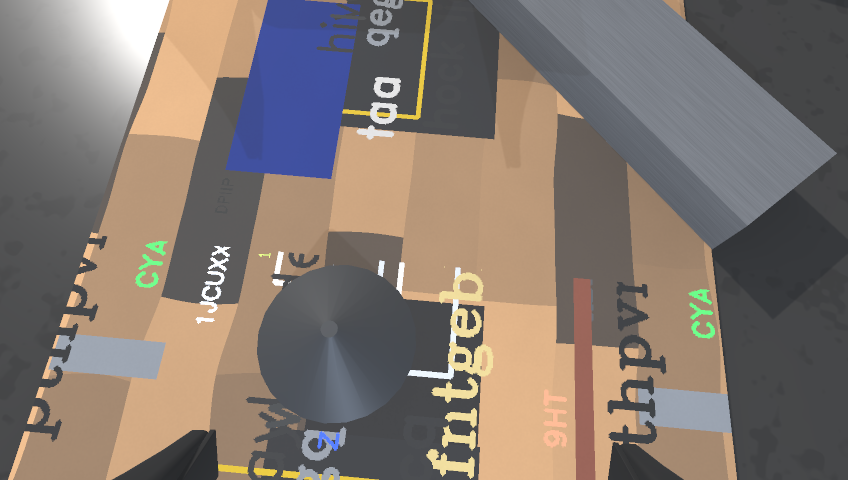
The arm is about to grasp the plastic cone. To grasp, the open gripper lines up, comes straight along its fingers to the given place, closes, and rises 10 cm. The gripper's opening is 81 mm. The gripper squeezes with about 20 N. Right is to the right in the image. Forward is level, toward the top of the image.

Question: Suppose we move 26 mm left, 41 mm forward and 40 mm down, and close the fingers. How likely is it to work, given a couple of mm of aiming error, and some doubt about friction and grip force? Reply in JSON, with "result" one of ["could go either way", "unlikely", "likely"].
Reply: {"result": "unlikely"}

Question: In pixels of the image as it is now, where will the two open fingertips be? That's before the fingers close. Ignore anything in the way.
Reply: (196, 304) and (464, 313)
